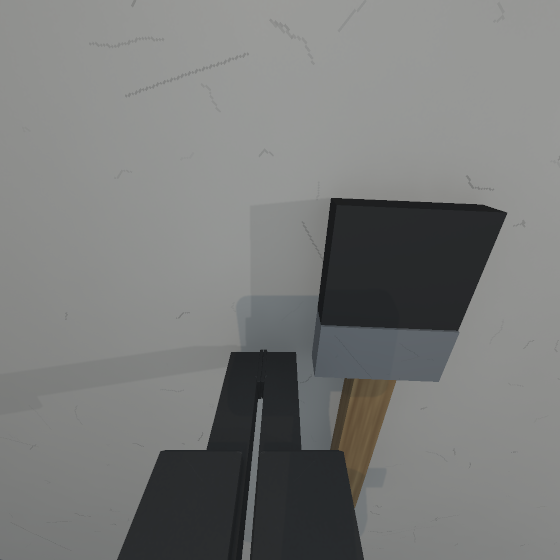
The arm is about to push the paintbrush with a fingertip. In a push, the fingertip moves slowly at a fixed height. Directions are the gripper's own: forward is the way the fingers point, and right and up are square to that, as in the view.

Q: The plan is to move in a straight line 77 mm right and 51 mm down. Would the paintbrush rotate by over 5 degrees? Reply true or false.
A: true

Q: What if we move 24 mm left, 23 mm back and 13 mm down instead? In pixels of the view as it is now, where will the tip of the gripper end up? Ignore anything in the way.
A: [201, 425]

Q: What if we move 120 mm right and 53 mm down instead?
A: [500, 434]

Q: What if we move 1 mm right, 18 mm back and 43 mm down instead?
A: [268, 457]

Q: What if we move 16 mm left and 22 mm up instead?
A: [221, 315]
